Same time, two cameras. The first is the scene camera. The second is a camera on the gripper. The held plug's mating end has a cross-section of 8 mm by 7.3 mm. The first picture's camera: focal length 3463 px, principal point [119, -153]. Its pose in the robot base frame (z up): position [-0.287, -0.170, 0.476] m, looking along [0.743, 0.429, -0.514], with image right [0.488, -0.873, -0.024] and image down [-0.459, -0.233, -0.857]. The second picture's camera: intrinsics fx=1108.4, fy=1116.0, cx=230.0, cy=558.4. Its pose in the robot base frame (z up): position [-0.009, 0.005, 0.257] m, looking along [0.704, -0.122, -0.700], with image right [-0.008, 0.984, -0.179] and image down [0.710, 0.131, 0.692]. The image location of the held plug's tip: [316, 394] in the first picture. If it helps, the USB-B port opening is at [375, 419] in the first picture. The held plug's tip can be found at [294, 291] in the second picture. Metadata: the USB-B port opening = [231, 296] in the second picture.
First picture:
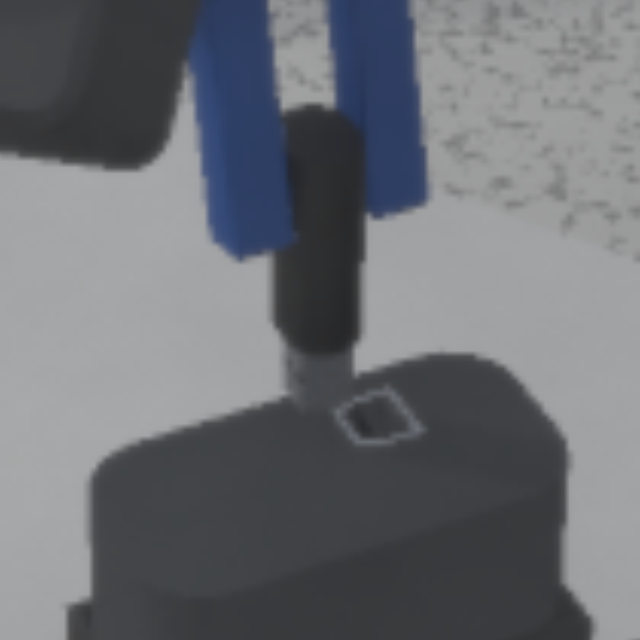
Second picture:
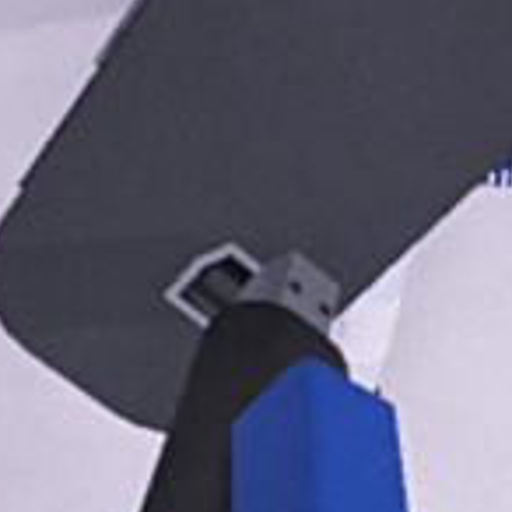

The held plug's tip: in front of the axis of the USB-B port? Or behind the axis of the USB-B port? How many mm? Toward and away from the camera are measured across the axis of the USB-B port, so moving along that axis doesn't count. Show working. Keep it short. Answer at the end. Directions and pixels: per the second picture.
The second picture: tip at [294, 291], USB-B port at [231, 296]
The first picture: tip at [316, 394], USB-B port at [375, 419]
Let g be the gap along the axis, d the offset away from the second picture's camera, and s the offset to the right in the second picture
s ≈ 6.0 mm
In the second picture it looks -2.5 mm out along the axis: 0.54 g + 0.84 d - 0.04 s = -2.5
In the first picture it looks 3.1 mm out along the axis: 0.76 g + 0.51 d + 0.4 s = 3.1
Solving: g = 4.8 mm, d = -5.8 mm
=> in front, 5.8 mm

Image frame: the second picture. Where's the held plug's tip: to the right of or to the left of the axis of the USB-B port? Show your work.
Tip at [294, 291], USB-B port at [231, 296]
Gap along the axis ≈ 4.9 mm
Pushed straight in, it lands at [300, 265]
Its miss has a component of 57.9 px to the right
Scale that way ≈ 9.71 px/mm
Offset = 57.9 / 9.71 = 6.0 mm
=> right

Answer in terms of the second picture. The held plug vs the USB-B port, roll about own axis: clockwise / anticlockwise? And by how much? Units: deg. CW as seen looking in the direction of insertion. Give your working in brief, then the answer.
Across its tip, its midline runs from [262, 266] to [325, 316]
Matched to the USB-B port, that would run from [262, 266] to [324, 316]
So it's rolled about 1° anticlockwise
=> anticlockwise, 1 deg
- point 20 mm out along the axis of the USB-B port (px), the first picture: [377, 306]
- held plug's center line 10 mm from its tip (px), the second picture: [279, 348]
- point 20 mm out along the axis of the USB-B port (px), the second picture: [192, 411]
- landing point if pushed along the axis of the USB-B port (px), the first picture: [316, 421]

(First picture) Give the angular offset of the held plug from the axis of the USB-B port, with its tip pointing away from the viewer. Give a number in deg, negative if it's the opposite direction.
0
